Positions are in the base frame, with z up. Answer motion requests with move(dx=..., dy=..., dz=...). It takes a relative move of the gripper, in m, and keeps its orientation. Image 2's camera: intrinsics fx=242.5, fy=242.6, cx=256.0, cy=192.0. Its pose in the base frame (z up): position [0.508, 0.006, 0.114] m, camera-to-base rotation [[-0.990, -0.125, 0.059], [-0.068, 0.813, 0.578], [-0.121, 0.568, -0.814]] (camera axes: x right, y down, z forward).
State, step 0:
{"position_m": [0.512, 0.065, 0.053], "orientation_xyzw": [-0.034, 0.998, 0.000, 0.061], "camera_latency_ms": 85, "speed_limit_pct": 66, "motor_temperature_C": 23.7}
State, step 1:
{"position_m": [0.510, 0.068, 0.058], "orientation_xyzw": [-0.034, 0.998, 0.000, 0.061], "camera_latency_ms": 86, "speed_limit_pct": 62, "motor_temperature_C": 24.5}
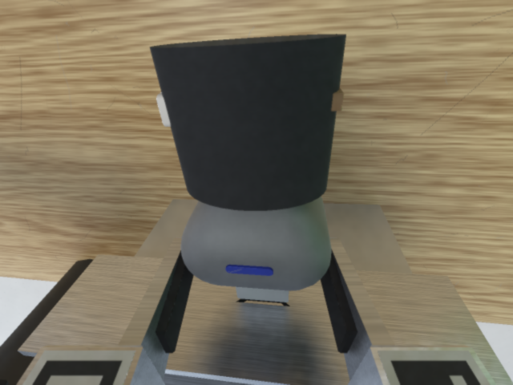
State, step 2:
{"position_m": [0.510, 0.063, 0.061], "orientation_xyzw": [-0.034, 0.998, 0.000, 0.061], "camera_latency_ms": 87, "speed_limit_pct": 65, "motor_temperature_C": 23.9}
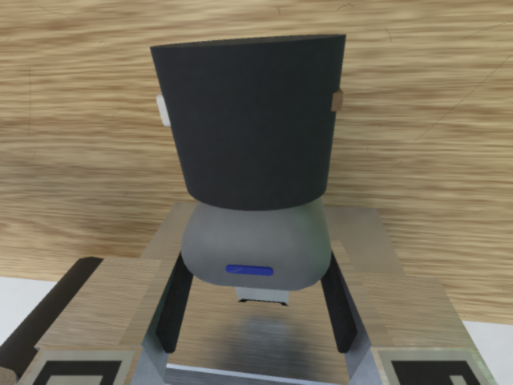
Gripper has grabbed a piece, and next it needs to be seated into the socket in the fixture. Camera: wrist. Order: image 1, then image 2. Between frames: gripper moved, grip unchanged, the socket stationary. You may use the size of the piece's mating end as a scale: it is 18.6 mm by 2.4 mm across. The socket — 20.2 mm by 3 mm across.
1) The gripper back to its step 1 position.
move(dx=0.000, dy=0.005, dz=-0.003)
